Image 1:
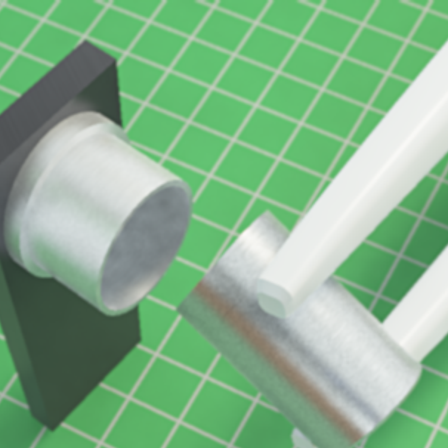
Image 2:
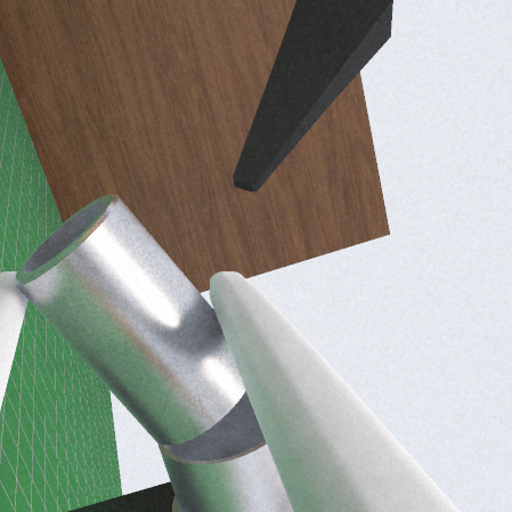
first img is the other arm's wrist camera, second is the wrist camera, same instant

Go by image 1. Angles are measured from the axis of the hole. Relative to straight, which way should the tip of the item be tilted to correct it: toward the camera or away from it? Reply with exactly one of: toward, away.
away

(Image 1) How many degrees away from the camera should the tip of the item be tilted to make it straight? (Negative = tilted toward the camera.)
19°

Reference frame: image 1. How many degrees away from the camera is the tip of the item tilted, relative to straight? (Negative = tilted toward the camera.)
-19°

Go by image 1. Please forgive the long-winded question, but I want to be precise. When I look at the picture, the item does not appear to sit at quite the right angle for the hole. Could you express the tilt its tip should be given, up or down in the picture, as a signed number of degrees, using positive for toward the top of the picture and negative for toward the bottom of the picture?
-10°

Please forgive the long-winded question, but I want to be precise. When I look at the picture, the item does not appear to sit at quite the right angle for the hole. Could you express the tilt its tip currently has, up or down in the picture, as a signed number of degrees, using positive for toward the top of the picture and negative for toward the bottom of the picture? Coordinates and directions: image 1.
+10°

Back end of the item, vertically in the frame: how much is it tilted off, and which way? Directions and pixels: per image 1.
10°, down

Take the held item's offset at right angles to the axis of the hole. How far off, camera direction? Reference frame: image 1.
6 mm too far from the camera.

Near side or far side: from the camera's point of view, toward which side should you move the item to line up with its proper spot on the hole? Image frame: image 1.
Near side

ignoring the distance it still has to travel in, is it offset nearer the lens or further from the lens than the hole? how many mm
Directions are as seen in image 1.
further from the lens, 6 mm

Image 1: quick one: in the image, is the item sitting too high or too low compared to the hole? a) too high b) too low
a

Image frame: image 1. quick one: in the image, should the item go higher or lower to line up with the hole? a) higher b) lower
b
